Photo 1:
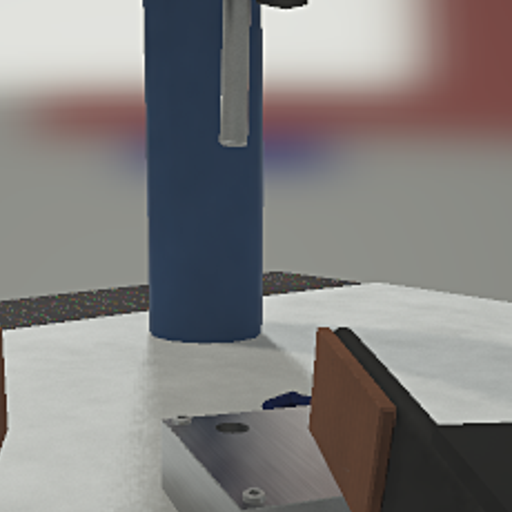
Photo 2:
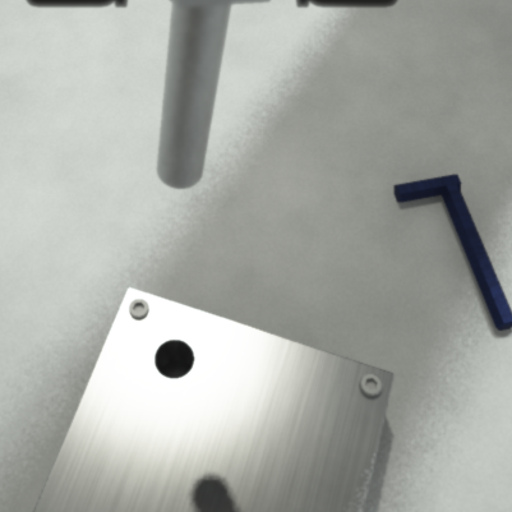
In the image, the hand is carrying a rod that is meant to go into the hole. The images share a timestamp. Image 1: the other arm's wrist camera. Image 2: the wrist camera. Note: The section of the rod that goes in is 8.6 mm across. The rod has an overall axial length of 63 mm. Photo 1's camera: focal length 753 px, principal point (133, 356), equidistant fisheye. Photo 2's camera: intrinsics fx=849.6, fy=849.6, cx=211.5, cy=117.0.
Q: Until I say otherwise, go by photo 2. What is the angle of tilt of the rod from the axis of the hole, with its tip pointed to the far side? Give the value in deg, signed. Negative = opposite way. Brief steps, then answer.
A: If it were straight, the rod would be seen about 31° from end-on
It's seen about 35° from end-on
Its upper end leans 35 - 31 = 4° to the far side, so its tip points to the near side
So: -4
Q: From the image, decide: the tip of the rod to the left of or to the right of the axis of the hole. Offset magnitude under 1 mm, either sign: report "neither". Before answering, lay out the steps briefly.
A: Tip at (179, 171), hole at (174, 358)
Gap along the axis ≈ 89.0 mm
Pushed straight in, it lands at (189, 340)
Its miss has a component of 16.7 px right
Scale that way ≈ 3.69 px/mm
Offset = 16.7 / 3.69 = 4.5 mm
So: right
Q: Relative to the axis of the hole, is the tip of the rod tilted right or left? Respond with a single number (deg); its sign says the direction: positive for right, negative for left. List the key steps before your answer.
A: Tip at (179, 171)
30 mm back along its center line: (193, 64)
If it were straight, that would be at (173, 72)
The difference has a component of 20.9 px right
At about 6.3 px/mm, that's 20.9 / 6.3 = 3.3 mm
Its upper end leans asin(3.3 / 30) = 6° that way, so its tip points left
So: -6
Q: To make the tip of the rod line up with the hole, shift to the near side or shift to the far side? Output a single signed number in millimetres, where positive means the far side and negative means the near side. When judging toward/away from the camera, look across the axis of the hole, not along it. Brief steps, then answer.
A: Photo 2: tip at (179, 171), hole at (174, 358)
Photo 1: tip at (233, 145), hole at (232, 427)
Let g be the gap along the axis, d the offset away from photo 2's camera, and s the offset to the right in photo 2
s ≈ 4.5 mm
In photo 2 it looks 33.4 mm out along the axis: 0.33 g + 0.94 d - 0.03 s = 33.4
In photo 1 it looks 86.4 mm out along the axis: 0.95 g + 0.22 d + 0.22 s = 86.4
Solving: g = 88.9 mm, d = 4.5 mm
So: -4.5
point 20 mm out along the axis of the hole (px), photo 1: (233, 367)
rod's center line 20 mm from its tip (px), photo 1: (235, 83)
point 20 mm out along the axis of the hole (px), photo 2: (171, 331)
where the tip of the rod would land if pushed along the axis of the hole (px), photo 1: (232, 421)
